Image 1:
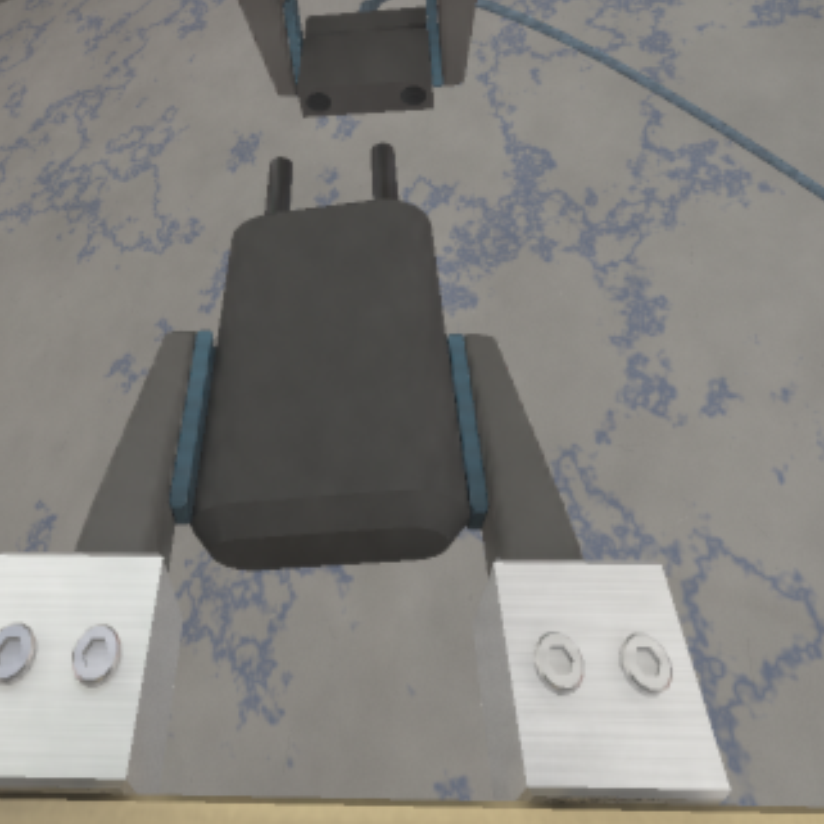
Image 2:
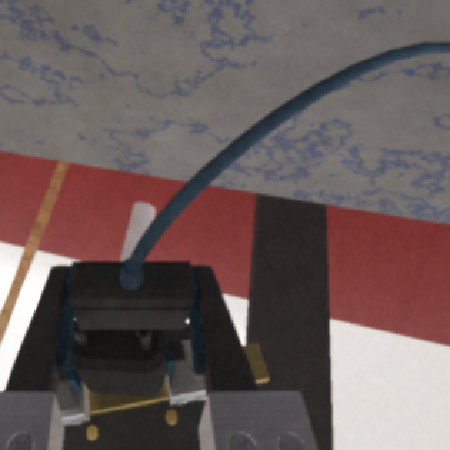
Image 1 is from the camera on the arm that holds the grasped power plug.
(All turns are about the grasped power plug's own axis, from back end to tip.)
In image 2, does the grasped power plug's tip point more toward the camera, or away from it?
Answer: Toward
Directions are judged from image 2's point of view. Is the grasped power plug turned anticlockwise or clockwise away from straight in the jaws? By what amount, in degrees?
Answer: 11.7° clockwise
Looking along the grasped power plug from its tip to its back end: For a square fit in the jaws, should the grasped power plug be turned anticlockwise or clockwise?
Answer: Anticlockwise
